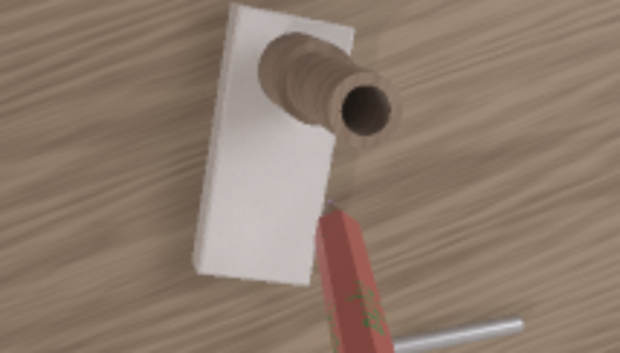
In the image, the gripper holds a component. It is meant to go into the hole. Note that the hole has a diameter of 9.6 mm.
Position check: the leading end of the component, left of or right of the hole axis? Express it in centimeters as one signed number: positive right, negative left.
-0.80
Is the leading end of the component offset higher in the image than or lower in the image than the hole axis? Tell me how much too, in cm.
1.65 cm lower
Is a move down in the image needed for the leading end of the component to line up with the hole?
No
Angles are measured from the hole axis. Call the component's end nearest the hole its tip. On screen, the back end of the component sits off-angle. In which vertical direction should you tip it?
Up
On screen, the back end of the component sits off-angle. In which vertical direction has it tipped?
Down
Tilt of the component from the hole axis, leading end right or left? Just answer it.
Right
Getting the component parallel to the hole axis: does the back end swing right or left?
Right
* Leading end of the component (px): (329, 202)
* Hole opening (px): (366, 110)
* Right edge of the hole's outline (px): (390, 109)
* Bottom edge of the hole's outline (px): (366, 136)
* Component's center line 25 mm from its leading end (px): (340, 250)
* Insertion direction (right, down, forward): [-0.32, -0.31, 0.90]
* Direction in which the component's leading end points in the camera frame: [-0.16, -0.42, 0.90]
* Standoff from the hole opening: 0.22 cm
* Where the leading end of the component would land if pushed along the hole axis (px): (327, 199)
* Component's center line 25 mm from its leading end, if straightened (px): (364, 235)
